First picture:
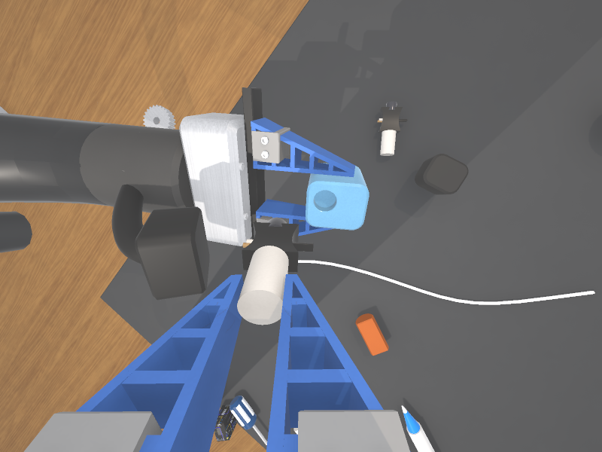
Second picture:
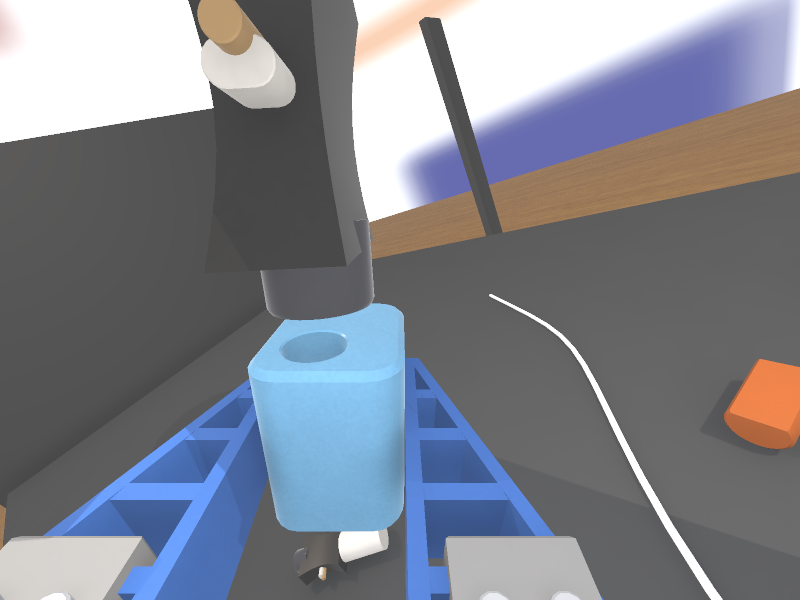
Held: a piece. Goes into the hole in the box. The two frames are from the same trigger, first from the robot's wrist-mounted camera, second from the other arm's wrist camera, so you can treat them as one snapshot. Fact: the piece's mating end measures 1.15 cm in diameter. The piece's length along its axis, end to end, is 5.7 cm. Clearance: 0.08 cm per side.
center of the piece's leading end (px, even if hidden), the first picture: (277, 226)
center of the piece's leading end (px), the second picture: (322, 304)
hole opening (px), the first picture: (325, 201)
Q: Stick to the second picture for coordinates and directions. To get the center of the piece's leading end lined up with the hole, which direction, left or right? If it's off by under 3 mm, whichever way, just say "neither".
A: neither
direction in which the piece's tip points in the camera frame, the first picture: [0.00, -0.46, 0.89]
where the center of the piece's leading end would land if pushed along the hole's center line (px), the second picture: (334, 435)
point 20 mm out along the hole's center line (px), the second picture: (304, 246)
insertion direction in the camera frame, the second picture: [0.00, 0.94, 0.35]
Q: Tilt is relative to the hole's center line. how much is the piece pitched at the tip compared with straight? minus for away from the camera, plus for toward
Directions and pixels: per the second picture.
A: +6°
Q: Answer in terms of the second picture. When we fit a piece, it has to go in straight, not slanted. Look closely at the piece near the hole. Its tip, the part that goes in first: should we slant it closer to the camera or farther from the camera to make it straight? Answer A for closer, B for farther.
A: B
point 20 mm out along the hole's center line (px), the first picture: (324, 217)
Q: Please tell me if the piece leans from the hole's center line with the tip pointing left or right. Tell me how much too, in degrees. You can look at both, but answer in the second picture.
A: right, 1 degree
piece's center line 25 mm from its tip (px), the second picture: (291, 38)
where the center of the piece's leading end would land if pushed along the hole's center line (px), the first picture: (282, 211)
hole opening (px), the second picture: (315, 344)
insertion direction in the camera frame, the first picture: [0.10, -0.49, 0.86]
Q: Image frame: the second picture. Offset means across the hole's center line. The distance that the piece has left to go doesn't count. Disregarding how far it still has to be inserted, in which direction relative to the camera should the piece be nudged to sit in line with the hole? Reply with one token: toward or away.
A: away
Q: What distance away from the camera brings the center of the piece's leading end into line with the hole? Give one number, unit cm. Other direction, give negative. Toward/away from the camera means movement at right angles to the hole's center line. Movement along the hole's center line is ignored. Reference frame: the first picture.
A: -1.22
